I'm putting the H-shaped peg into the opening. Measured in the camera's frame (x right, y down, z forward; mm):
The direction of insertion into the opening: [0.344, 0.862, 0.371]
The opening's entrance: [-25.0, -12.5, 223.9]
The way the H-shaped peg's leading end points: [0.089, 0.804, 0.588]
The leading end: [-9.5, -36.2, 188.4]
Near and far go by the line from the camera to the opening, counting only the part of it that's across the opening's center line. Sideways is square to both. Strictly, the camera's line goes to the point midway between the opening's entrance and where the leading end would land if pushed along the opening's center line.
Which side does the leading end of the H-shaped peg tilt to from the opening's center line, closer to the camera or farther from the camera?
farther

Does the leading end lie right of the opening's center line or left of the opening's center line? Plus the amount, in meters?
right, 0.0222 m

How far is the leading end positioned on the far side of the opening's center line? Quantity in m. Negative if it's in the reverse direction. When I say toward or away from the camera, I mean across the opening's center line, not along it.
-0.0277

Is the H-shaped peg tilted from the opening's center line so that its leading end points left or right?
left
